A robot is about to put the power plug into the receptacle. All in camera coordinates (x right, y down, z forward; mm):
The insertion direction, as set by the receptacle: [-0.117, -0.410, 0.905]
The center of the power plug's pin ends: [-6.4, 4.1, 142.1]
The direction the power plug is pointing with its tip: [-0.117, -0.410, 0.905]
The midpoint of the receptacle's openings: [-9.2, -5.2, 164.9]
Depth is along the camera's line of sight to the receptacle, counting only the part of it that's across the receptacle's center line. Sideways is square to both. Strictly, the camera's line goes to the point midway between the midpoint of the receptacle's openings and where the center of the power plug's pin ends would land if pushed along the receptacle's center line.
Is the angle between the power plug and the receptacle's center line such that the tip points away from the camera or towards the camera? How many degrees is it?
0 degrees
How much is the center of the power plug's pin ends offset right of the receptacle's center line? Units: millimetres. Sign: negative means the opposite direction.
0
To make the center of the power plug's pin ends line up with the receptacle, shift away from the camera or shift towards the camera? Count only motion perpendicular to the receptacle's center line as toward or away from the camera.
away
